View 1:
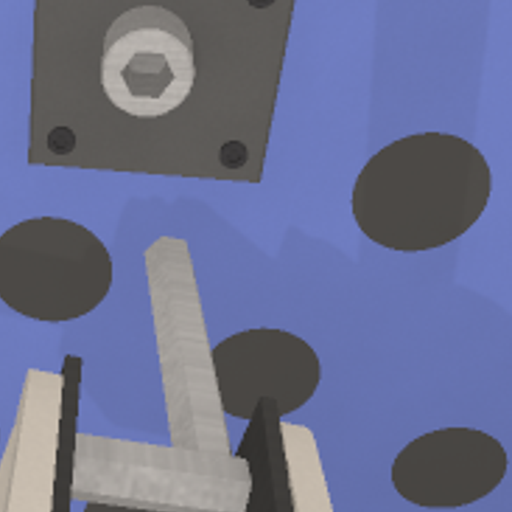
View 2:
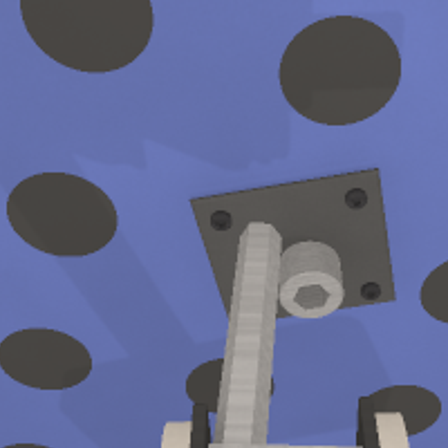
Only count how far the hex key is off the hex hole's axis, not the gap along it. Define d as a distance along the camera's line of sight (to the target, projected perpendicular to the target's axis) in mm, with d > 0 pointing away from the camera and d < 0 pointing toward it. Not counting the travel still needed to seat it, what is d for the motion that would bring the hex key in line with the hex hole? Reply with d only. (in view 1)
-26.4
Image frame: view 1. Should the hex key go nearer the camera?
Yes
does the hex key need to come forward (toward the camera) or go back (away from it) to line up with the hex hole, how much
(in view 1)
forward, 26.4 mm
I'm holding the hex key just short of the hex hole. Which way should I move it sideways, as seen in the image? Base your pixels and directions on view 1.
Left.
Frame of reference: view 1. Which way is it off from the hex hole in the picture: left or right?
Right
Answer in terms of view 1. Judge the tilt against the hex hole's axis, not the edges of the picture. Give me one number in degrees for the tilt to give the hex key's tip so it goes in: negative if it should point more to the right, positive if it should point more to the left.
-5°
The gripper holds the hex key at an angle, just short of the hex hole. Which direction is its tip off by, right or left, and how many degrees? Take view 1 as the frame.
Left, 5 degrees
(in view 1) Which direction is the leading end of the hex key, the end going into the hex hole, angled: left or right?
left
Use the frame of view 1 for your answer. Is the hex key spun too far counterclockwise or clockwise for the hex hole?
Clockwise
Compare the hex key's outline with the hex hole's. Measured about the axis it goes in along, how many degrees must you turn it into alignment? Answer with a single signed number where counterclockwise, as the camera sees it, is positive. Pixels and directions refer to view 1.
+9 degrees
